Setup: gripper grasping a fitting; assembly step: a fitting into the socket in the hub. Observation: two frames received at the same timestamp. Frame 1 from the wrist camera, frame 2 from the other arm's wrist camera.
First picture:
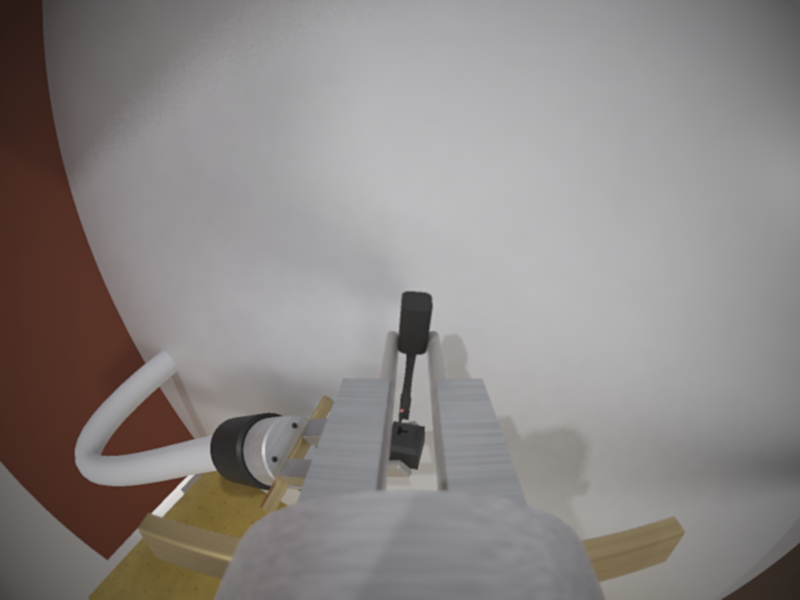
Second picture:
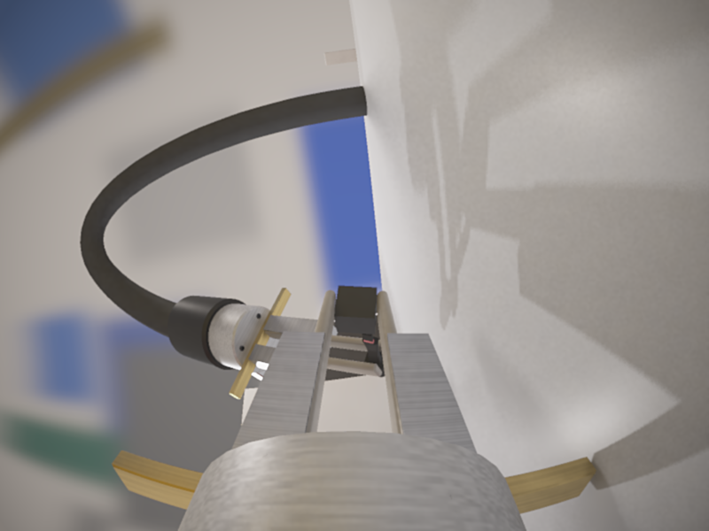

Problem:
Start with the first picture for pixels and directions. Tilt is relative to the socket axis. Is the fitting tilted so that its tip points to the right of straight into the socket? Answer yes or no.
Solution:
no
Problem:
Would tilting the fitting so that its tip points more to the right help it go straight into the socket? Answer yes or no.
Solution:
yes
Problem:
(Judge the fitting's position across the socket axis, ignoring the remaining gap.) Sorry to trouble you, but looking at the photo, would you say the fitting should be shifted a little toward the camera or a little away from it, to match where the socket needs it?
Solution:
toward
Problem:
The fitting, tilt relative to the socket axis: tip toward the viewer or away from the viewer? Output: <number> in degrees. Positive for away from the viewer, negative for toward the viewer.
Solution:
-2.9
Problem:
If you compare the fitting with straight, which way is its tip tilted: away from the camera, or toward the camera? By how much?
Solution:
Toward the camera, 2.9 degrees
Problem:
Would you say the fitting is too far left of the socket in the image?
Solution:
No
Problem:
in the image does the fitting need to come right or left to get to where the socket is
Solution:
left
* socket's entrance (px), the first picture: (402, 430)
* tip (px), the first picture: (403, 418)
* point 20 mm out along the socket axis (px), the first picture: (401, 409)
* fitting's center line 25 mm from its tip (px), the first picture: (407, 387)
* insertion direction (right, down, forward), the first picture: [0.03, 0.81, 0.59]
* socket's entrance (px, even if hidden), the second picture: (362, 324)
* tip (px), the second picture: (367, 331)
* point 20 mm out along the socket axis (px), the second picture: (363, 340)
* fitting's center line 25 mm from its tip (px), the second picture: (372, 346)
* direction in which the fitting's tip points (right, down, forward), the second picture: [-0.13, -0.56, -0.82]
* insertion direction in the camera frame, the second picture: [-0.05, -0.62, -0.78]
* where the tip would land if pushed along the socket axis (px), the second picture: (367, 324)
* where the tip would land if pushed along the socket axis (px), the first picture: (404, 426)
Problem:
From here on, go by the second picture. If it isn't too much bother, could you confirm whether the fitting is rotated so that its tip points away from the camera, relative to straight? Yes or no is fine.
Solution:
No
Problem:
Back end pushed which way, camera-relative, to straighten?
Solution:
Toward the camera.
